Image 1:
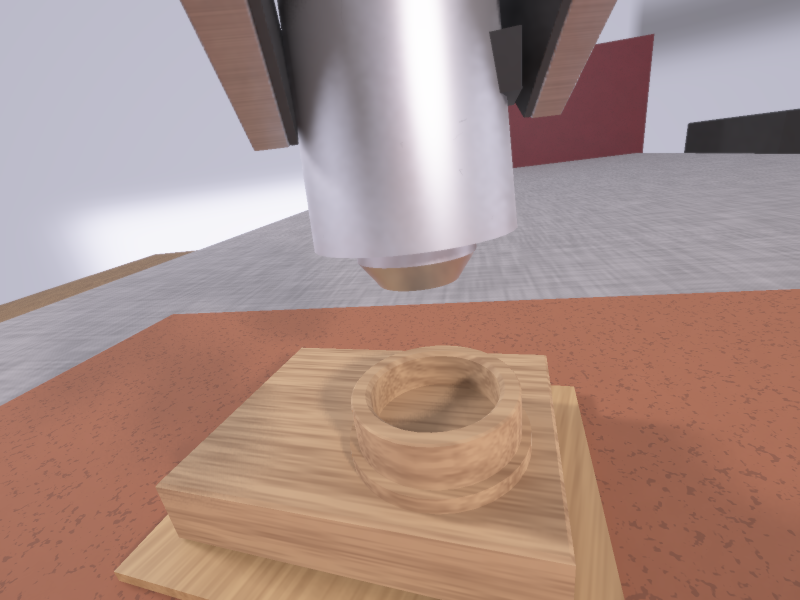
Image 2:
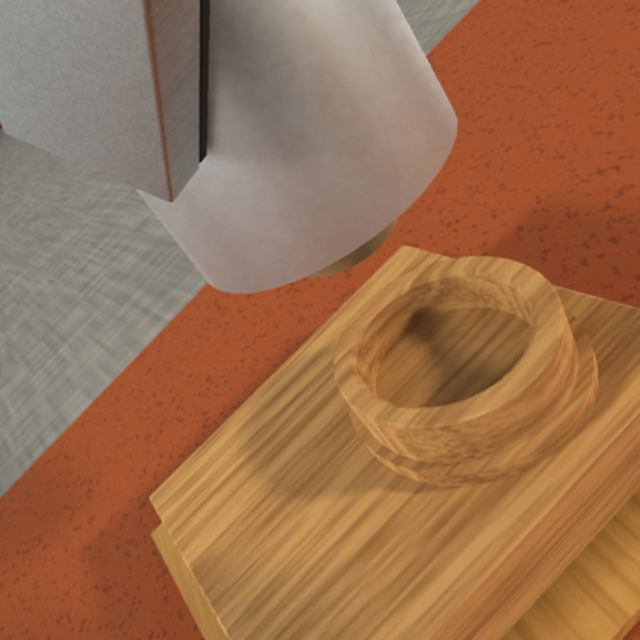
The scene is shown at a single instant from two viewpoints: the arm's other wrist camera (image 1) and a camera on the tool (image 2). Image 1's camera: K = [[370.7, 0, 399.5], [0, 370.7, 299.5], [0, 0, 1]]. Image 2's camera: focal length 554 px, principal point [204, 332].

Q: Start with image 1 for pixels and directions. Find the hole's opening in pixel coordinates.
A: [433, 384]

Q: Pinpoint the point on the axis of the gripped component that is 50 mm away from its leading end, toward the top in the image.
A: [388, 12]

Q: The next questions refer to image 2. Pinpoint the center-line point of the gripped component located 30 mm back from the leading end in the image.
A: [236, 73]

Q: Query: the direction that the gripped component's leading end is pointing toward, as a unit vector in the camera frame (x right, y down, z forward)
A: [0.60, 0.64, 0.48]

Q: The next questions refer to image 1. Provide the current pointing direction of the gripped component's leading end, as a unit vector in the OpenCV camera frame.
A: [0.13, 0.94, 0.30]

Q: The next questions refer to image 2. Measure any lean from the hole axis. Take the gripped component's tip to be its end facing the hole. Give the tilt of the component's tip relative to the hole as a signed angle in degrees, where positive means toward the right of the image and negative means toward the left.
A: +2°

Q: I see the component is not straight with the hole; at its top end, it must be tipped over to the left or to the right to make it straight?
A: It must be tipped to the right.

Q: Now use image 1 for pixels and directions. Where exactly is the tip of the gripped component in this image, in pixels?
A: [419, 279]

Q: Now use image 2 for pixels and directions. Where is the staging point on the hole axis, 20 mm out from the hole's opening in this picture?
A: [388, 249]

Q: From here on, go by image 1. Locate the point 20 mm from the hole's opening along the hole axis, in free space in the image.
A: [424, 303]

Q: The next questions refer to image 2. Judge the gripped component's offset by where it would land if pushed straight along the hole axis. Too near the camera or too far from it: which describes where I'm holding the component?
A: Too far from it.

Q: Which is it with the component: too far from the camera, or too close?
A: Too far from the camera, 4.4 mm.

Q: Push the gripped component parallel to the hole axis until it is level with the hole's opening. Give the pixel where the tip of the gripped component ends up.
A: [400, 331]

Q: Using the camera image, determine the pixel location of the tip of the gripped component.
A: [344, 237]

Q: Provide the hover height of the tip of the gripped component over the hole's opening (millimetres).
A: 23.2 mm

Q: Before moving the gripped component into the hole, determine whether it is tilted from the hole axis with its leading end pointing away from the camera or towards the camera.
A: towards

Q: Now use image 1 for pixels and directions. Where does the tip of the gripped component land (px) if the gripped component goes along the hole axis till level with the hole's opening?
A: [429, 369]

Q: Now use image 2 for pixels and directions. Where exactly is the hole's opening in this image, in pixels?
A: [434, 333]

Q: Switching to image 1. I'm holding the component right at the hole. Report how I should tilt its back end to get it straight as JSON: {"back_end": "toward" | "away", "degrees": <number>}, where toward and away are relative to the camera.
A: {"back_end": "toward", "degrees": 3}

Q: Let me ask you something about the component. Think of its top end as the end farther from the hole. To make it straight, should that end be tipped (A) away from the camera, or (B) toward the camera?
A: B
